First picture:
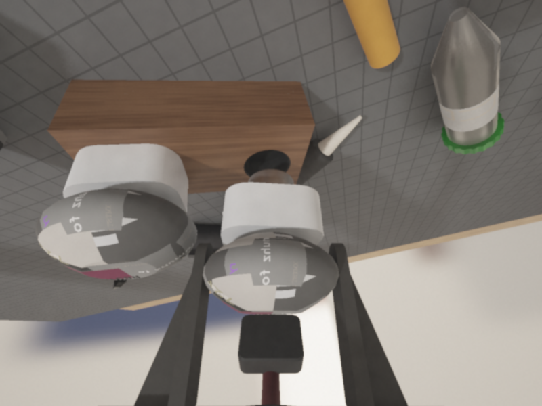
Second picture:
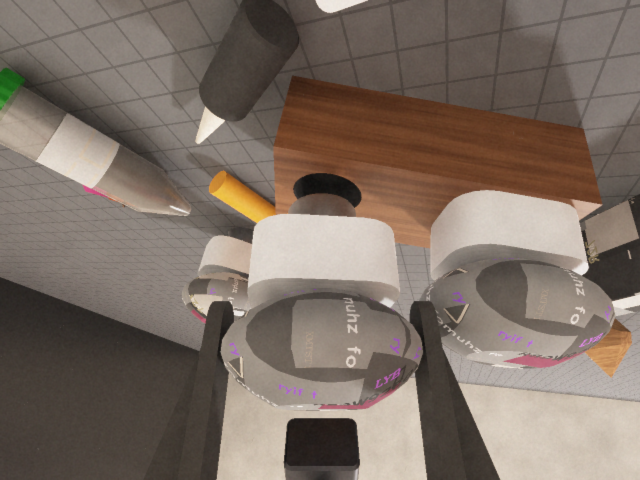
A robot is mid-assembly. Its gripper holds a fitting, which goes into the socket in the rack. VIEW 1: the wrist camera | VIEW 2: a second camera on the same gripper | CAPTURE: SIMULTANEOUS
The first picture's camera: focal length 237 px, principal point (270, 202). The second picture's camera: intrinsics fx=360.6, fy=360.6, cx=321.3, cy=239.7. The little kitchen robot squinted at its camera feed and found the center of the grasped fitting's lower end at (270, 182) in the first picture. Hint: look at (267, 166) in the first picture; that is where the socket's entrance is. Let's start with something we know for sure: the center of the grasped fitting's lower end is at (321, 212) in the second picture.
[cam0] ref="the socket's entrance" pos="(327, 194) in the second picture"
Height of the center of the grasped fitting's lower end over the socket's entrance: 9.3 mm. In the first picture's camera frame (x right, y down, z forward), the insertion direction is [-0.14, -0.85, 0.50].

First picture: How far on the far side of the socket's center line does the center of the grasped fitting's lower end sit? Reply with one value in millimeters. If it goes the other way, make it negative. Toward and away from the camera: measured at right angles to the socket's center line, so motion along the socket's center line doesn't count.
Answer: 2.2
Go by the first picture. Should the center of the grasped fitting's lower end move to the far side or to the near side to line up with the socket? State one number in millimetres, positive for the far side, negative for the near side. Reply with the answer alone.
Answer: -2.2
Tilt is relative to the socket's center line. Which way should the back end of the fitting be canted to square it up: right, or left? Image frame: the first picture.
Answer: It should be canted right.
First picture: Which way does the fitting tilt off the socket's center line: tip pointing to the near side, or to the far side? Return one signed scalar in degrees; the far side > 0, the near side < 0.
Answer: -1
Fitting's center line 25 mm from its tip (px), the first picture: (270, 224)
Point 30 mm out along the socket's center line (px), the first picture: (275, 214)
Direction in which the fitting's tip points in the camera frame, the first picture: [0.00, -0.88, 0.48]
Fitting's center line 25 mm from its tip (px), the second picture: (321, 276)
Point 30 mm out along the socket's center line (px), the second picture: (315, 267)
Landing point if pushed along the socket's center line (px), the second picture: (325, 191)
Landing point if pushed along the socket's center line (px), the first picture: (268, 168)
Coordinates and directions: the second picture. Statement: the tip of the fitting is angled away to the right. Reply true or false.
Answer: false
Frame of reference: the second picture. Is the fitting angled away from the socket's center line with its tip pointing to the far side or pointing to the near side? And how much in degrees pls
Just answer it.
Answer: Far side, 2°
